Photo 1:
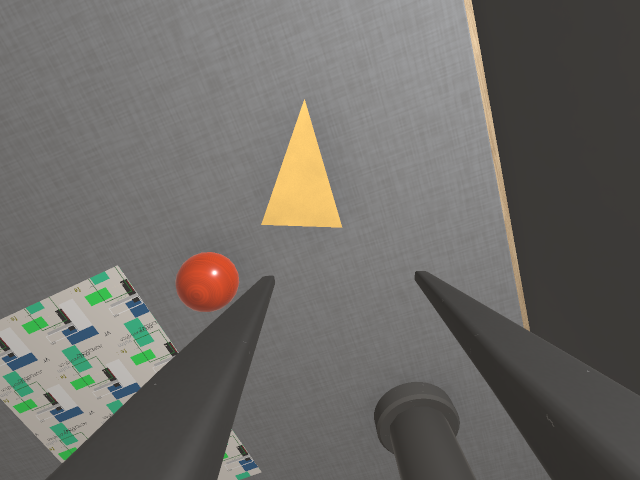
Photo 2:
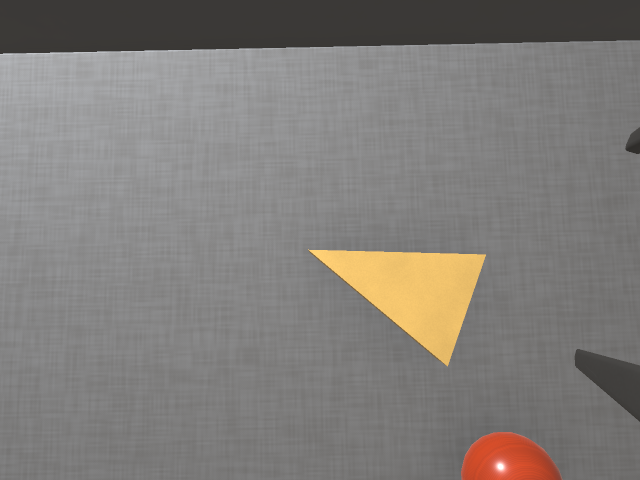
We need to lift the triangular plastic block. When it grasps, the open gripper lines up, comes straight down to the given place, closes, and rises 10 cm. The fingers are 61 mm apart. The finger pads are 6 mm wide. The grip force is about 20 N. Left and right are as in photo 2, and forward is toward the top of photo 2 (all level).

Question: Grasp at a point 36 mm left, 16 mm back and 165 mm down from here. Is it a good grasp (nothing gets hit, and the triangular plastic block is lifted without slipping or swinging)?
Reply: No
